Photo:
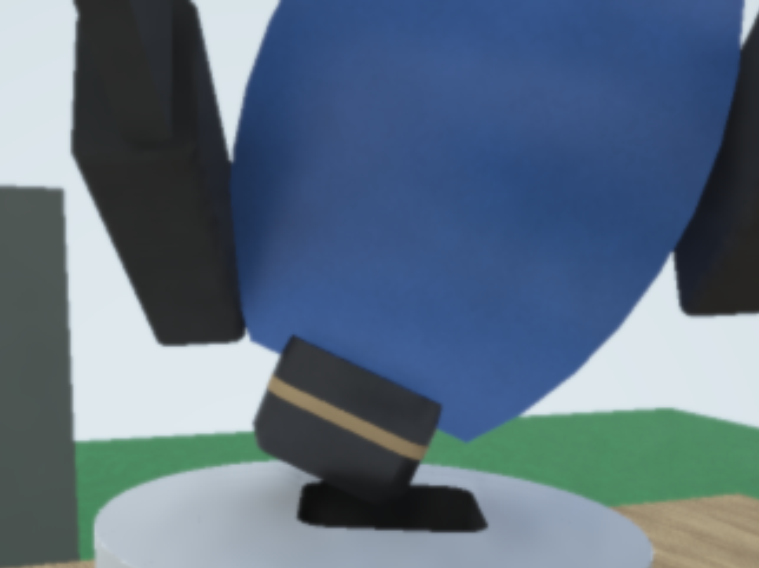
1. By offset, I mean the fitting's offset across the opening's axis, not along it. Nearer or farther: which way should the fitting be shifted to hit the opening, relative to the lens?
Nearer
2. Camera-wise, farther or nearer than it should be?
Farther
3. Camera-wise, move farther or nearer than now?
Nearer
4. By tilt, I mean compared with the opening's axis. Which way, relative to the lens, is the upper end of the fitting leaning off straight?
Toward the lens
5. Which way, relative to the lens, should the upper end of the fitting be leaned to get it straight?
Away from the lens
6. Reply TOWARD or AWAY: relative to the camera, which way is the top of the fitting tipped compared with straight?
TOWARD
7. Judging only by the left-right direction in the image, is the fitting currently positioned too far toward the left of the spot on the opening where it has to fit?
Yes
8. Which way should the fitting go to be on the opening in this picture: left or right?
right
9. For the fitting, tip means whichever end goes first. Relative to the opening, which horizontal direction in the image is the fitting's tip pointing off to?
Left
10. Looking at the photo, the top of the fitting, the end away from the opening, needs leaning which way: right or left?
left
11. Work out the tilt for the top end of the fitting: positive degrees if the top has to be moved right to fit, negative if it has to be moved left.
-21°
